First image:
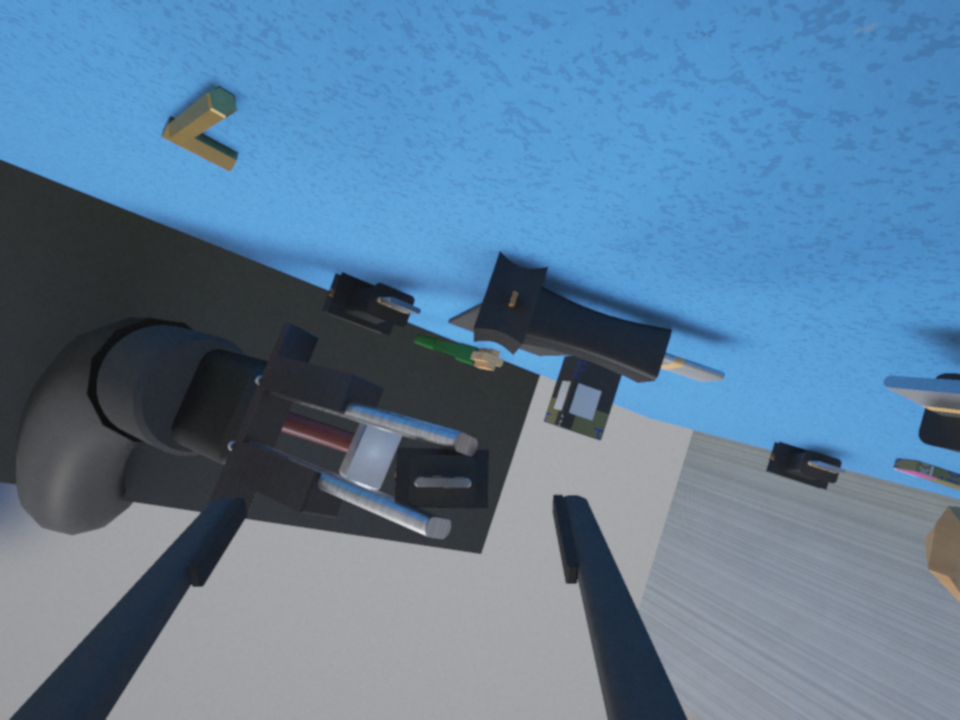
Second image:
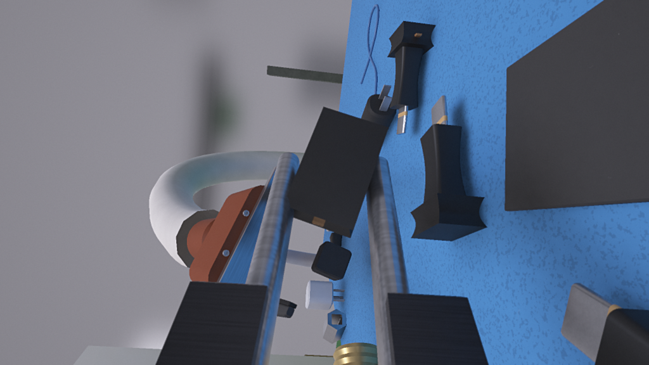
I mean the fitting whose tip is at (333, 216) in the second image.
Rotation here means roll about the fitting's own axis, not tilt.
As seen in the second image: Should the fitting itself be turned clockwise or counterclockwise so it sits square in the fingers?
counterclockwise

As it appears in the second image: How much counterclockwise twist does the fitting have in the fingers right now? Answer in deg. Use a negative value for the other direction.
-17
